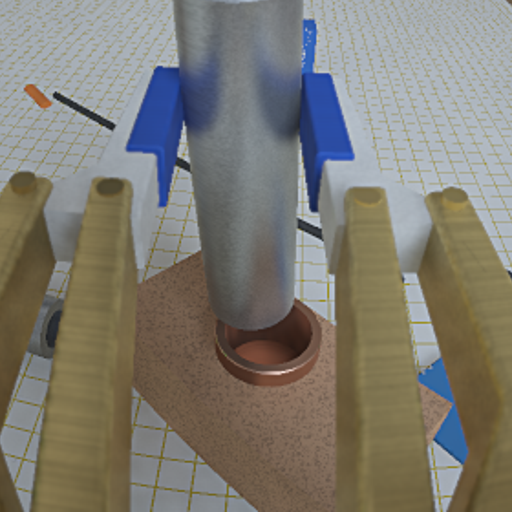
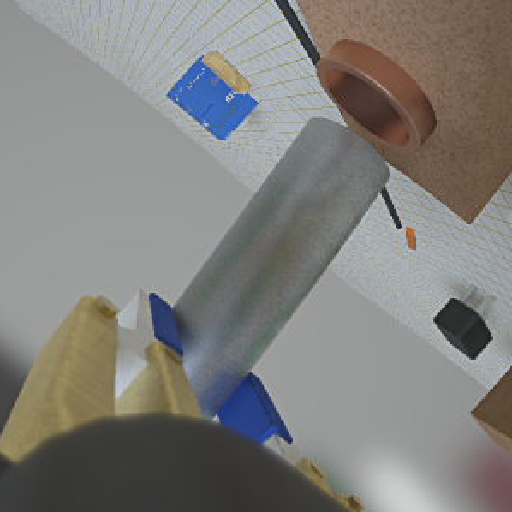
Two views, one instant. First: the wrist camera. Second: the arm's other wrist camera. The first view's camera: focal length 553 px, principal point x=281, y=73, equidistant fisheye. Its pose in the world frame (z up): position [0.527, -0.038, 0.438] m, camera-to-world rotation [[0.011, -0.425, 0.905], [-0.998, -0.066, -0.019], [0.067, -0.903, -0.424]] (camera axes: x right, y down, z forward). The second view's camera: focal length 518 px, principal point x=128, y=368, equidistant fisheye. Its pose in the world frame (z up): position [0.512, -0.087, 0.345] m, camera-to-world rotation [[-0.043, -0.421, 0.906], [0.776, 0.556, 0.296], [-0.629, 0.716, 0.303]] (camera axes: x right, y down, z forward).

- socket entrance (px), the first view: x=268, y=330
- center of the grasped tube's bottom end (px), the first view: x=251, y=294
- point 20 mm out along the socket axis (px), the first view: x=272, y=290
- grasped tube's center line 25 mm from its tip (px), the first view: x=248, y=244
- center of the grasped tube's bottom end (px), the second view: x=348, y=150
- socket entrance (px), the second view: x=366, y=107
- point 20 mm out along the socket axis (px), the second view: x=321, y=159
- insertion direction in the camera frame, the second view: [0.63, -0.72, -0.30]
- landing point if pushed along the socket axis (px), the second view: x=370, y=124
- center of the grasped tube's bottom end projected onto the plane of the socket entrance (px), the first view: x=250, y=315

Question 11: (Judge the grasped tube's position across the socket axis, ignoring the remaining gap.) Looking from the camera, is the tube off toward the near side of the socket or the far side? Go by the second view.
Far side

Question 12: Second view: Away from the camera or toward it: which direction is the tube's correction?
Toward the camera.

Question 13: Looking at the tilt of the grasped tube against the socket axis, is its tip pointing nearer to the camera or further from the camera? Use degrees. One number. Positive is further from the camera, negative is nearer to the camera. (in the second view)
4

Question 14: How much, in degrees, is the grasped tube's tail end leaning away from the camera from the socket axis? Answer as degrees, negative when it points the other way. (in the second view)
-4

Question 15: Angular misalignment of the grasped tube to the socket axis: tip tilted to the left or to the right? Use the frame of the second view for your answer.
left

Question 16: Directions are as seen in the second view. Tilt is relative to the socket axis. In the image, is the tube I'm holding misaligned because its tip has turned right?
No

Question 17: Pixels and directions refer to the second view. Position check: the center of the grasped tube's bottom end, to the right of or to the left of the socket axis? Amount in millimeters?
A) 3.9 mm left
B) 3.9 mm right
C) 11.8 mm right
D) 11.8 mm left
B

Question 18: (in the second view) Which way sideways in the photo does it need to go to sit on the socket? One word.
left

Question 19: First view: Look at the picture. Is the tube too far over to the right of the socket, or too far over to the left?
left

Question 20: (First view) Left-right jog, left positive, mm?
-6.3 mm

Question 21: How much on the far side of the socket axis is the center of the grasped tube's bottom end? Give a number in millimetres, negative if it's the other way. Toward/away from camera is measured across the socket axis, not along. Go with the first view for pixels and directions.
5.9

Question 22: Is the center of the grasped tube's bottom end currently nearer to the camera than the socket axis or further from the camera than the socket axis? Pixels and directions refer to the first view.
further
